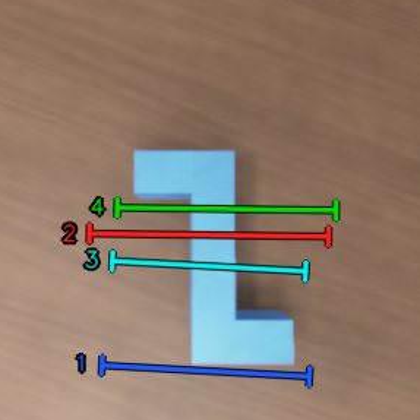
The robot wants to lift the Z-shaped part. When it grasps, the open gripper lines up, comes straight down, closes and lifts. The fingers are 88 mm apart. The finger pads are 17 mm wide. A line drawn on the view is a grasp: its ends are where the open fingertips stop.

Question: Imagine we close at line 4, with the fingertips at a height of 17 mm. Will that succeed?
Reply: Yes
